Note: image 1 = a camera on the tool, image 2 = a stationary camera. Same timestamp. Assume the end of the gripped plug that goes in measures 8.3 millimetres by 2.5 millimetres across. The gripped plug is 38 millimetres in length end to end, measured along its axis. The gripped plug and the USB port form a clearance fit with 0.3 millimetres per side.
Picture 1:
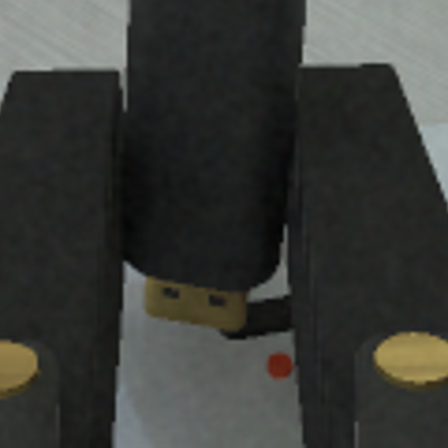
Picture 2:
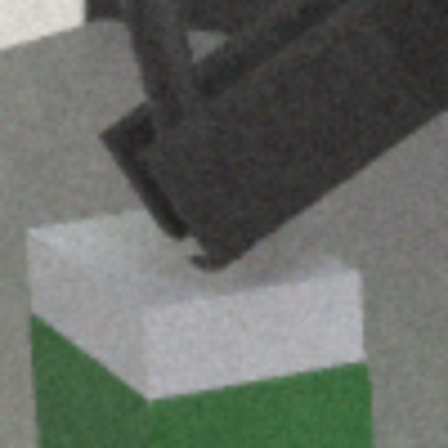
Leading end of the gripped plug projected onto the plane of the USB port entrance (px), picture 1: [197, 327]
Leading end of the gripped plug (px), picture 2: [221, 259]
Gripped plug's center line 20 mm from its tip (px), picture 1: [208, 127]
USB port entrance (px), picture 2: [205, 263]

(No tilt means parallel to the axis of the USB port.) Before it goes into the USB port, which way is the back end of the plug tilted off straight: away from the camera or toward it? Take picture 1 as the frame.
The back end is tilted 8° away from the camera.

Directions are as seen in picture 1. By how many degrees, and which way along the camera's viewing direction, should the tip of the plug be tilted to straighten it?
8° away from the camera
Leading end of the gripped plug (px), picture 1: [194, 313]
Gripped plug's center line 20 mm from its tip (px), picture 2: [179, 114]

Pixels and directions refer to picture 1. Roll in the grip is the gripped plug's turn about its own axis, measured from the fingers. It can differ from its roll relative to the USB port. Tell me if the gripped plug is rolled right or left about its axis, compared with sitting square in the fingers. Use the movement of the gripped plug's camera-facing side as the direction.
Left
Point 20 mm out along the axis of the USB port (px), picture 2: [195, 118]

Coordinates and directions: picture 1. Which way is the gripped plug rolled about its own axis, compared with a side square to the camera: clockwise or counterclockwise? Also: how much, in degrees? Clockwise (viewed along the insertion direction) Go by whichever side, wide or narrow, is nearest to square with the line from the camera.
7° clockwise
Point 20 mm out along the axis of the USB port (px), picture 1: [248, 170]

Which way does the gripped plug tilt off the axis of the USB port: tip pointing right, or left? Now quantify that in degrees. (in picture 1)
11° left

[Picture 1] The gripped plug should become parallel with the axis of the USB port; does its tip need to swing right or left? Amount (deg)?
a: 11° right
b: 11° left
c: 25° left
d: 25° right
a
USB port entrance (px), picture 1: [272, 315]

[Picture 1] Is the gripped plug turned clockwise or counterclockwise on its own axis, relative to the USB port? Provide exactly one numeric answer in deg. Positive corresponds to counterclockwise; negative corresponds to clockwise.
-16
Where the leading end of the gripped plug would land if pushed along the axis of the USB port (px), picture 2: [222, 274]
